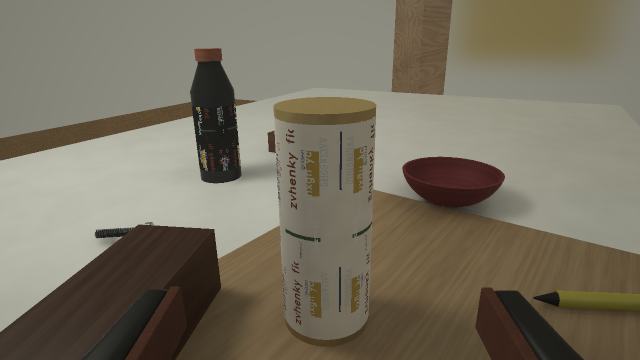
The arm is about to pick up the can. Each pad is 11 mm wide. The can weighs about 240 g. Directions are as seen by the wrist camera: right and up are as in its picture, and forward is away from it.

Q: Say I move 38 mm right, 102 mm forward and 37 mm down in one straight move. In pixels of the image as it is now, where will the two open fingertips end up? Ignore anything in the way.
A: (338, 313) and (471, 314)

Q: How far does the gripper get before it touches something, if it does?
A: All the way

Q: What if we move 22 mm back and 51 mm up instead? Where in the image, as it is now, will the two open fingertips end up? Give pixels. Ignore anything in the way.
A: (138, 33) and (533, 28)

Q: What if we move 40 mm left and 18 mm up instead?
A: (0, 221) and (289, 220)

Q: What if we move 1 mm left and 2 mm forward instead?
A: (183, 303) and (470, 304)
